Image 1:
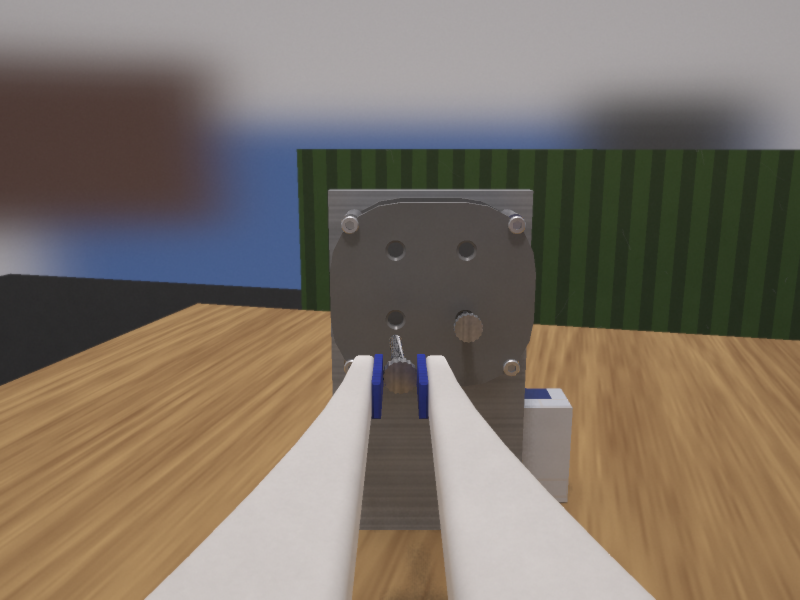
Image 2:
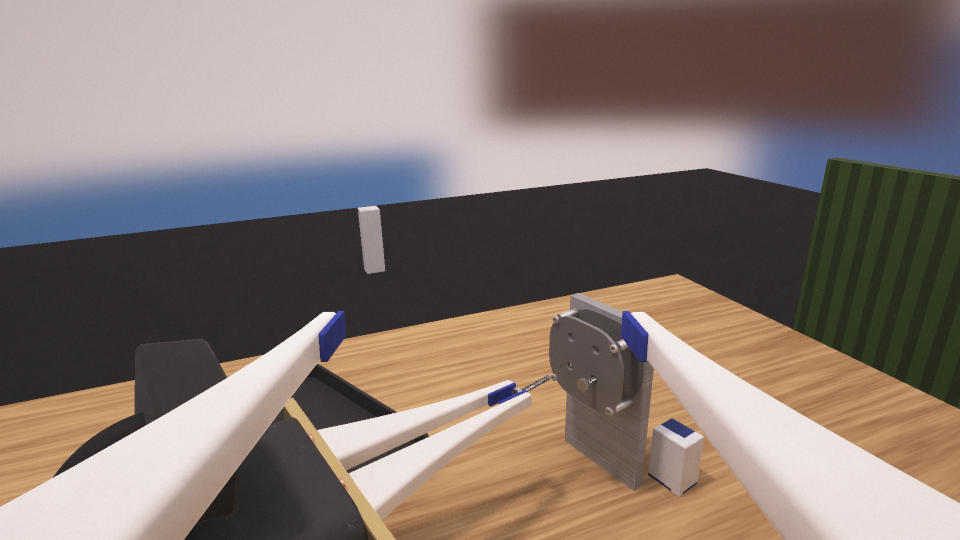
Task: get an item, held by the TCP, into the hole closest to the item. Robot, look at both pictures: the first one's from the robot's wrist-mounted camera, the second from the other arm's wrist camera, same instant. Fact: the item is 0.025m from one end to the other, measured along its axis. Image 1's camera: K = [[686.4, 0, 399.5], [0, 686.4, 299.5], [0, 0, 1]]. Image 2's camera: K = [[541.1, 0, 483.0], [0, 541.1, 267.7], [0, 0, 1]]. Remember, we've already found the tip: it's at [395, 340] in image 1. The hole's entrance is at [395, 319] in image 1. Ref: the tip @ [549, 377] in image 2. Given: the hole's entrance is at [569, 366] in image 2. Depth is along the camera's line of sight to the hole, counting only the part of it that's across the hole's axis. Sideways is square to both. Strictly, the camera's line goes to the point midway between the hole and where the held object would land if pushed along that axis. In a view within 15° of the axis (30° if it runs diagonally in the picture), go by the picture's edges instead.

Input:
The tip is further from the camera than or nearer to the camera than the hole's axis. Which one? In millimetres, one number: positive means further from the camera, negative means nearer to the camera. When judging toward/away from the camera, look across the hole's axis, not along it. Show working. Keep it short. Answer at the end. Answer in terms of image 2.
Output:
Image 2: tip at [549, 377], hole at [569, 366]
Image 1: tip at [395, 340], hole at [395, 319]
Let g be the gap along the axis, d the offset away from image 2's camera, and s the offset downward in image 2
s ≈ 0.8 mm
In image 2 it looks 12.7 mm out along the axis: 0.79 g + 0.62 d = 12.7
In image 1 it looks 0.0 mm across the axis (right is positive): -0.74 d + 0.67 s = 0.0
Solving: g = 15.5 mm, d = 0.7 mm
Answer: 0.7
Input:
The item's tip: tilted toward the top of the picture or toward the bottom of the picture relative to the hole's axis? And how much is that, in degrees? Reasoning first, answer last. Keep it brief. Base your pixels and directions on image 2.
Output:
Tip at [549, 377]
10 mm back along its center line: [536, 384]
If it were straight, that would be at [535, 383]
The difference has a component of 1.1 px toward the bottom of the picture
At about 1.9 px/mm, that's 1.1 / 1.9 = 0.6 mm
Its rear end leans asin(0.6 / 10) = 3° that way, so its tip points toward the top of the picture
Answer: up, 3°
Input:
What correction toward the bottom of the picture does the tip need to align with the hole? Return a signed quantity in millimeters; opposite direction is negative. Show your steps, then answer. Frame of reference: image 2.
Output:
Tip at [549, 377], hole at [569, 366]
Gap along the axis ≈ 15.6 mm
Pushed straight in, it lands at [569, 367]
Its miss has a component of 1.5 px toward the bottom of the picture
Scale that way ≈ 1.82 px/mm
Offset = 1.5 / 1.82 = 0.8 mm
Answer: -0.8
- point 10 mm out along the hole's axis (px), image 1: [395, 329]
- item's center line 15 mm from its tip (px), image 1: [398, 361]
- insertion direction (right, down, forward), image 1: [0.00, -0.22, 0.98]
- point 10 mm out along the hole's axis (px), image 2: [556, 371]
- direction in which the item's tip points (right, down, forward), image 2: [0.77, -0.27, 0.57]
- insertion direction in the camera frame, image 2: [0.80, -0.23, 0.55]
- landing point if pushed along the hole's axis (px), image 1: [395, 323]
